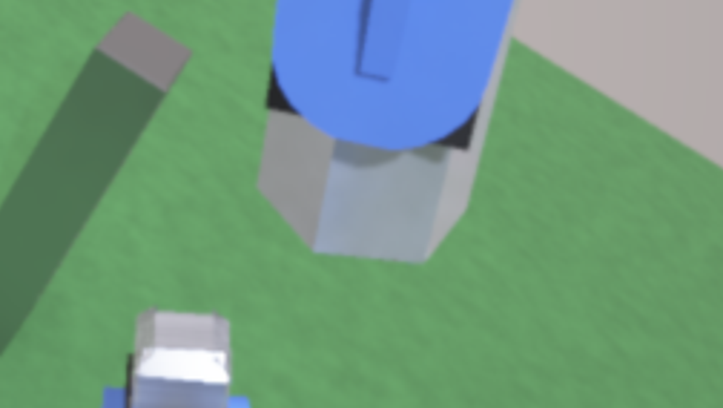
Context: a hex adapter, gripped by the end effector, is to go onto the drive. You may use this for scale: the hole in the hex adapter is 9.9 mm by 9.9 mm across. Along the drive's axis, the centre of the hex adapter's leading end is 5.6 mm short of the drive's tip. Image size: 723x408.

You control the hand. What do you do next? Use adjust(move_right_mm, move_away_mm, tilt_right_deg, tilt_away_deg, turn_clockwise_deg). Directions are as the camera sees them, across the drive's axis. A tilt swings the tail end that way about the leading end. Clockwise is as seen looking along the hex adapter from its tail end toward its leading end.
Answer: adjust(-16.3, -19.3, -2, 3, -1)
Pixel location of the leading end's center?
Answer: (360,200)
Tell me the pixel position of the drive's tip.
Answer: (184,331)
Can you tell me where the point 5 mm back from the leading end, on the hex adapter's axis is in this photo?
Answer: (368,163)
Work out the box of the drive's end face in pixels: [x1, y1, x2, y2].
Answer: [144, 304, 223, 360]
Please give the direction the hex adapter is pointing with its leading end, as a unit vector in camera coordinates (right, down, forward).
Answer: [-0.07, 0.84, 0.53]
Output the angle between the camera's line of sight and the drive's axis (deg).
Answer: 51
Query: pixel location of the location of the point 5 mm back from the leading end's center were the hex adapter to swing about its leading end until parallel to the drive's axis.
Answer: (367,161)
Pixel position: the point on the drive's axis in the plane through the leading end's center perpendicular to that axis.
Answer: (188,286)
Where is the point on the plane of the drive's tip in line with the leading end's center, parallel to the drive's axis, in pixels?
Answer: (354,242)
